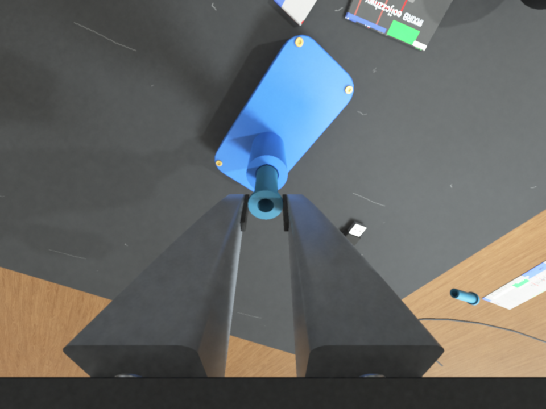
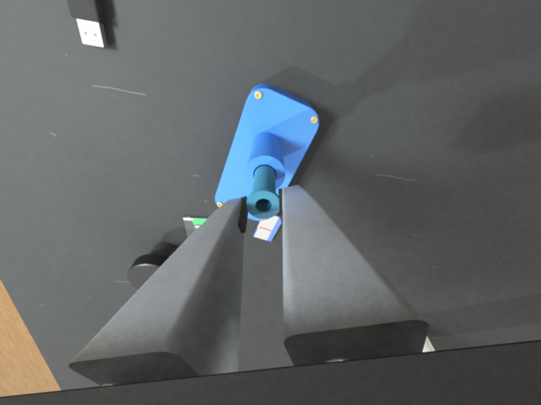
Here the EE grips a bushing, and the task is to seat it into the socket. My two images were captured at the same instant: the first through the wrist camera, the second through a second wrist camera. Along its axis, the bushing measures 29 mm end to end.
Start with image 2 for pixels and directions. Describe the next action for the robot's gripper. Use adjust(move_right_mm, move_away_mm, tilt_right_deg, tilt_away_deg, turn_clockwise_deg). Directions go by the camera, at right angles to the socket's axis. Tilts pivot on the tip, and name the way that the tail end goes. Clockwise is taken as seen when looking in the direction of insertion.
adjust(0.0, 0.0, 0, 0, 0)
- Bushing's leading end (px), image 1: x=267, y=175
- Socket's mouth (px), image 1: x=267, y=174
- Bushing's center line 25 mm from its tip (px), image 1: x=265, y=200
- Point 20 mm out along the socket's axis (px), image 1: x=266, y=194
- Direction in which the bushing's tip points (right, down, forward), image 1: [0.00, -0.56, 0.83]
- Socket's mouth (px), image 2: x=264, y=174
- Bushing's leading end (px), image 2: x=264, y=175
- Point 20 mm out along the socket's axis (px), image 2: x=263, y=194
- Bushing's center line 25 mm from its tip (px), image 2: x=263, y=200
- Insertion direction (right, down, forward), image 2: [0.00, -0.56, 0.83]
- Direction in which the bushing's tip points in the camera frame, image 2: [0.00, -0.56, 0.83]
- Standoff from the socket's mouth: 0.0002 m
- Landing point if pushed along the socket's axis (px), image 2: x=264, y=174
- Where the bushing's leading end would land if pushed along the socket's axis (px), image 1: x=267, y=174
